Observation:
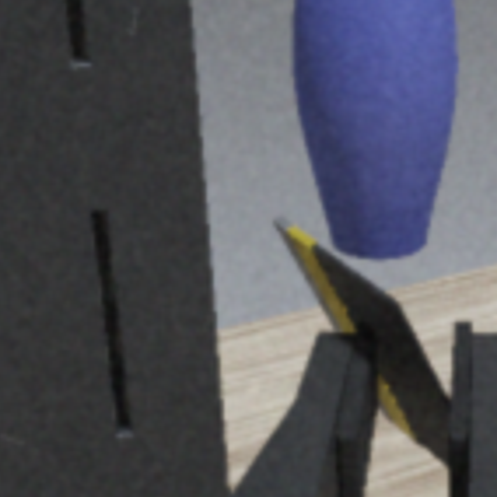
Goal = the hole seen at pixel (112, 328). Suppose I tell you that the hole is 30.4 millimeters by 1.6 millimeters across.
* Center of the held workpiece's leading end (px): x=333, y=319
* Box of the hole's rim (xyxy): [91, 211, 131, 435]
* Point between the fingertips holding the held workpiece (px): x=416, y=360
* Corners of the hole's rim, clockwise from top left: x=91, y=213, x=105, y=211, x=131, y=433, x=118, y=435
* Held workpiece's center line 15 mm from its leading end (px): x=392, y=366
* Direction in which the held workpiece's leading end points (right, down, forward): [-0.52, -0.39, 0.76]
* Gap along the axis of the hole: 21.4 mm
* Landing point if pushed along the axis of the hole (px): x=278, y=255

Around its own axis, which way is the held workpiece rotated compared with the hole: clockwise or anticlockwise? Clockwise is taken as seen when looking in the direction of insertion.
Anticlockwise

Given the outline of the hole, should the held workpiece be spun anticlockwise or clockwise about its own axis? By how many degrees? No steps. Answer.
Clockwise, 25°

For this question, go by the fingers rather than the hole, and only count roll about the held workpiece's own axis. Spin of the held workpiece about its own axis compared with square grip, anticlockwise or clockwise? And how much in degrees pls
Anticlockwise, 25°

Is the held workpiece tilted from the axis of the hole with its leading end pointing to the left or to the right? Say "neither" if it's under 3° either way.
Left

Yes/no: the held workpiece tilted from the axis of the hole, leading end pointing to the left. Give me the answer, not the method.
Yes

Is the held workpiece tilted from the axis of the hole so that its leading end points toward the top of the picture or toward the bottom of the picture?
Down

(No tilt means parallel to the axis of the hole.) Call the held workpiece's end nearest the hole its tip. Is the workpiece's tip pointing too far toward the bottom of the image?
Yes

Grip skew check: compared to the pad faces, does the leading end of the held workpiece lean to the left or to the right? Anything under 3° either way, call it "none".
Left

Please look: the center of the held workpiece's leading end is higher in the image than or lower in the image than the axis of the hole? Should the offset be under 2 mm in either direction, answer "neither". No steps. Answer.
Higher
